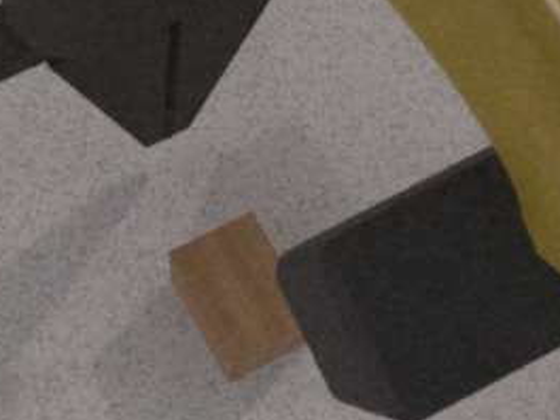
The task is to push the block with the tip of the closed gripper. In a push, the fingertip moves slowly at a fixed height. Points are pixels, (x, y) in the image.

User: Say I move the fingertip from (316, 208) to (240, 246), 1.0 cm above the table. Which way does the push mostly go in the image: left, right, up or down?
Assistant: left

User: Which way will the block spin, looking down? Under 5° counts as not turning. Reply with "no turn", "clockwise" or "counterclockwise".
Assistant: counterclockwise
